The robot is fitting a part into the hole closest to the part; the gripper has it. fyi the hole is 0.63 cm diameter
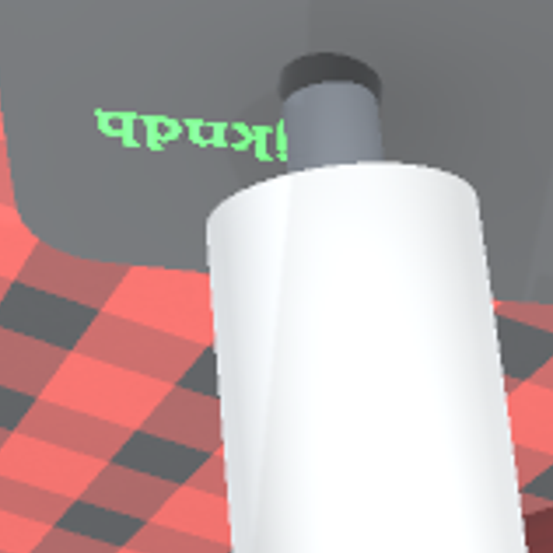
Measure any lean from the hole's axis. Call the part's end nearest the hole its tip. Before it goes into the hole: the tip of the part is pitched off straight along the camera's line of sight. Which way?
Toward the lens
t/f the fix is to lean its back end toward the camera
true
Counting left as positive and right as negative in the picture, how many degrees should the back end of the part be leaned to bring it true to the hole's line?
12°
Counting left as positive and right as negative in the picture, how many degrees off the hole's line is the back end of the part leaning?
-12°
